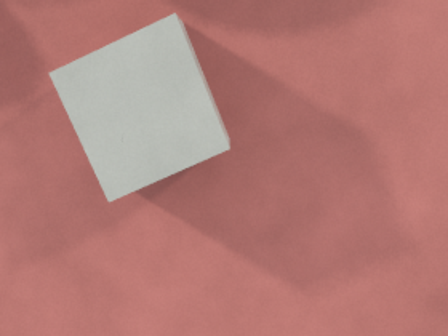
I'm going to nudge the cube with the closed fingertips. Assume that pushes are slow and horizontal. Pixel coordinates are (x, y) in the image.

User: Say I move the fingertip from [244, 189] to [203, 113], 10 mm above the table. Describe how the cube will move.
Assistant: It slides, and turns counterclockwise by about 20° (seen from above).
